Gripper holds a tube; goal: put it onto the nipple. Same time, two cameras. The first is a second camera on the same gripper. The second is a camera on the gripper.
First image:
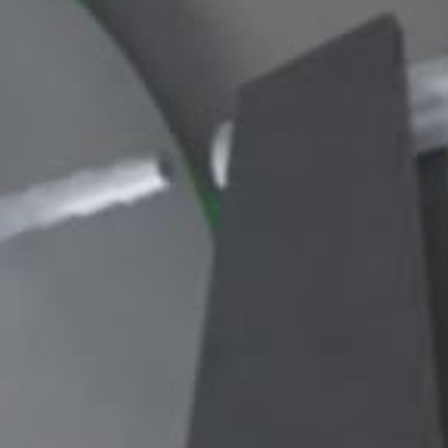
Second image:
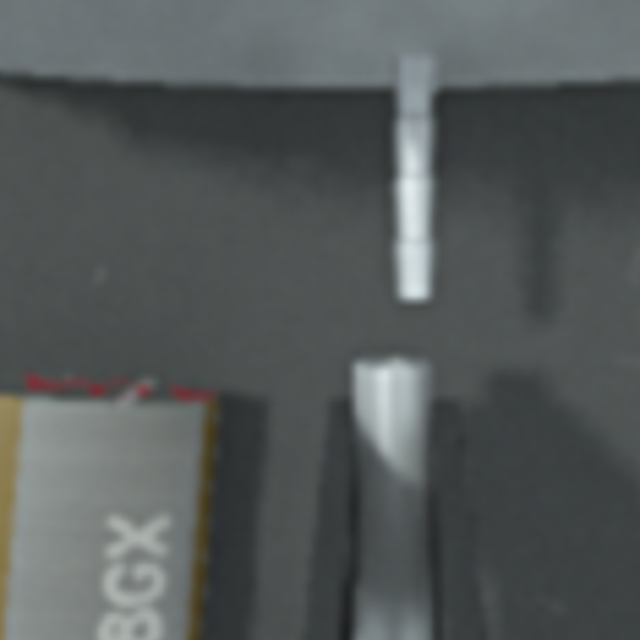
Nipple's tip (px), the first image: (166,167)
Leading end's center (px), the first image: (233,161)
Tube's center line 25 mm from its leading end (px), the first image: (416,109)
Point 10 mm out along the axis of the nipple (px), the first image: (235,146)
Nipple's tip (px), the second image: (414,297)
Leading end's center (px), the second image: (392,363)
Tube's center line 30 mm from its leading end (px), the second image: (395,630)
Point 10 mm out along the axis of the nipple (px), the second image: (415,385)
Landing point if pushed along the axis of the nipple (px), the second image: (392,296)
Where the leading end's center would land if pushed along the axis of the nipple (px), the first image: (181,177)

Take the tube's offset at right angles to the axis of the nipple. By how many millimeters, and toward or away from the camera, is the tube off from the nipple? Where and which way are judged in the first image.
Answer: 2.4 mm away from the camera.

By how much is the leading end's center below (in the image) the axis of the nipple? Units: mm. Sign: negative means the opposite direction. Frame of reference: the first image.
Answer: 1.5

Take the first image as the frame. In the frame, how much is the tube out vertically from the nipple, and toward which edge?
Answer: 1.5 mm, toward the bottom edge

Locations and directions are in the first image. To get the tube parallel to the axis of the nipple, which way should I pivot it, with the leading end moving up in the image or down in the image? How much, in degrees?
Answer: 0°
